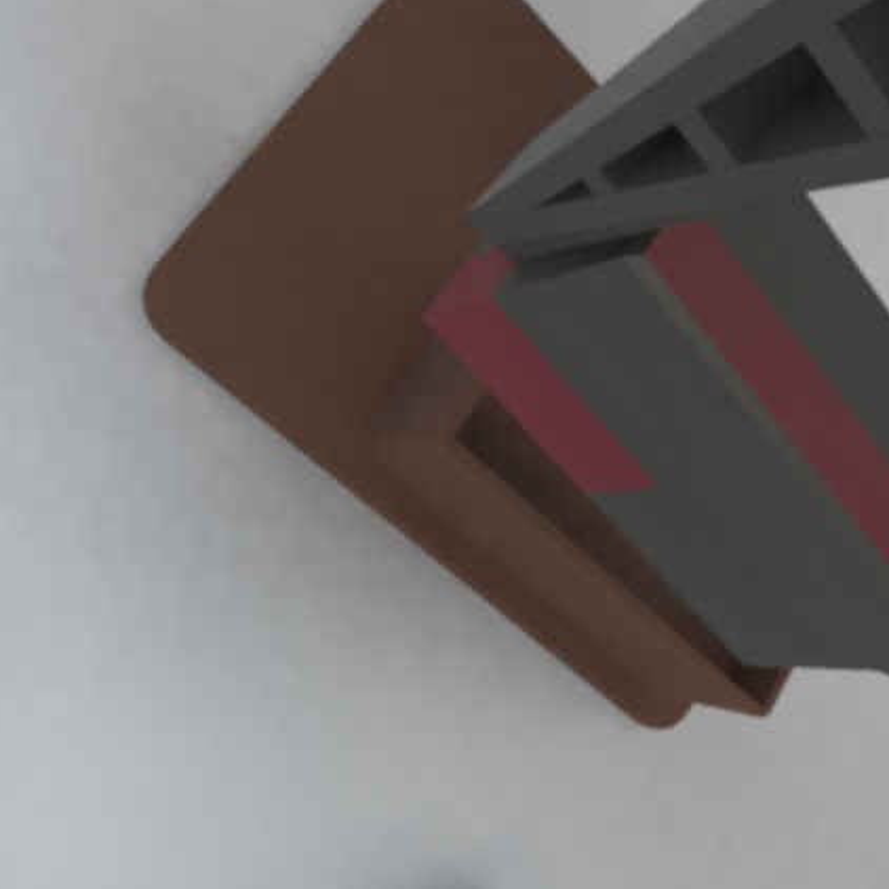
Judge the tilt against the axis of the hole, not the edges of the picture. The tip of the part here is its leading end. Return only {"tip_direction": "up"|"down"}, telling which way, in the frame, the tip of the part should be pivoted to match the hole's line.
{"tip_direction": "up"}

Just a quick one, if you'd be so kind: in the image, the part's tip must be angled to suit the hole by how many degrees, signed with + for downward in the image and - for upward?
-4°

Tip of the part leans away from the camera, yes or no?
No

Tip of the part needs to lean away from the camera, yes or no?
Yes

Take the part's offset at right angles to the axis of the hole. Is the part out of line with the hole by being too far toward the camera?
Yes

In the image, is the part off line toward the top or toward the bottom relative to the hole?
Toward the top

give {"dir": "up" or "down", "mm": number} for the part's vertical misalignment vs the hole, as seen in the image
{"dir": "up", "mm": 8.7}

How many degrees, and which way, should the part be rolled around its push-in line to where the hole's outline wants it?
4° counterclockwise.
